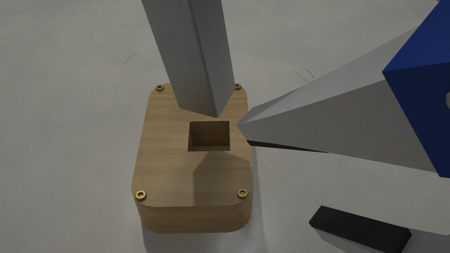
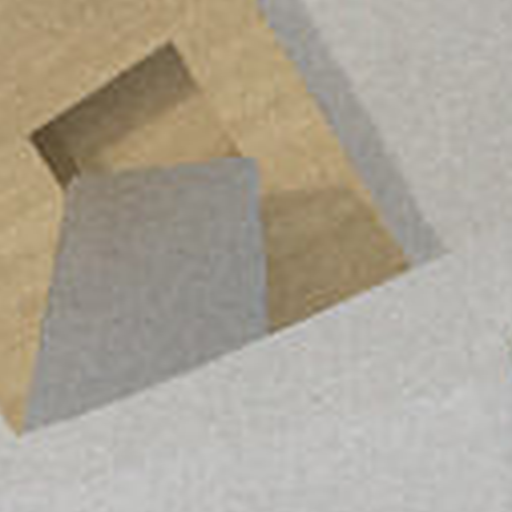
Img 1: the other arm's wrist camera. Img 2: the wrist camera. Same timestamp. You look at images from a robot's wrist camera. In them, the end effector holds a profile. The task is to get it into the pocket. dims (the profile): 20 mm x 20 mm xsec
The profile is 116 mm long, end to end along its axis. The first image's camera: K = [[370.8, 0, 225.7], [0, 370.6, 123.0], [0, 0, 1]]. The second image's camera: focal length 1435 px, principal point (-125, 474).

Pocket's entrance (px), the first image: (209, 135)
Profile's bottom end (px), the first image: (207, 96)
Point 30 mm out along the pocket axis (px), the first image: (206, 90)
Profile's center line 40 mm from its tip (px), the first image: (188, 22)
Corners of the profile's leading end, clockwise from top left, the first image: (198, 77), (236, 86), (217, 118), (177, 107)
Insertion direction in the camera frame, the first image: [0.01, 0.71, 0.71]
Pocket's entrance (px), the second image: (141, 158)
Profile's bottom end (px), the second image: (168, 250)
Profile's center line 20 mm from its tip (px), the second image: (164, 343)
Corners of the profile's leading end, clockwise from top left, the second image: (65, 176), (258, 154), (267, 322), (87, 337)
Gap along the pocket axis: 29.2 mm
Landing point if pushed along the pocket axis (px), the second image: (159, 178)
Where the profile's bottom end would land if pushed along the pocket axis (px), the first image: (210, 140)
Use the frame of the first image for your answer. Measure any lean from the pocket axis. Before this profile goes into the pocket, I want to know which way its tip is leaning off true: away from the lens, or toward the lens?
Away from the lens
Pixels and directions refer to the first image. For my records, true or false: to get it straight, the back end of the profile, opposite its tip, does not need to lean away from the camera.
False
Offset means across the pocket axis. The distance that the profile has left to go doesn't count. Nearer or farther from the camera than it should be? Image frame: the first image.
nearer
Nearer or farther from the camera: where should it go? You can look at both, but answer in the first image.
farther
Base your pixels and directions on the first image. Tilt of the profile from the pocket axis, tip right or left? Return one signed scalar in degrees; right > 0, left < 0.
7.6
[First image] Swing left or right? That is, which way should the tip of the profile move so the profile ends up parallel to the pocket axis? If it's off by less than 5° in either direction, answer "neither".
Left
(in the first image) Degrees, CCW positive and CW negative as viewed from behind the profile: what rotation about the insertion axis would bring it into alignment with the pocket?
25.7°
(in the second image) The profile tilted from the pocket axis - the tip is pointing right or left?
Right
